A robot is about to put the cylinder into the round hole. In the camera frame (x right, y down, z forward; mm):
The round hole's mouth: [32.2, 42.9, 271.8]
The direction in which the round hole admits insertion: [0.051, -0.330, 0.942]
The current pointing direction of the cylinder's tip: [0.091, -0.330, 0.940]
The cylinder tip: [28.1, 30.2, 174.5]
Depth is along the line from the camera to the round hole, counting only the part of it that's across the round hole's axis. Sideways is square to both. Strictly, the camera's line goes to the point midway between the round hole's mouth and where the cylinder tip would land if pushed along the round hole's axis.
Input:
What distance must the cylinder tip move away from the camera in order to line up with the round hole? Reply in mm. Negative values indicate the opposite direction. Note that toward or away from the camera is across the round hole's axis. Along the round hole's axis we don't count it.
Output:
43
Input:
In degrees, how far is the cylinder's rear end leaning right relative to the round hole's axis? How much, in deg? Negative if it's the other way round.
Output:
-2
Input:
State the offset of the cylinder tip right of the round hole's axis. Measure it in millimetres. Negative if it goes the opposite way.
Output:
8
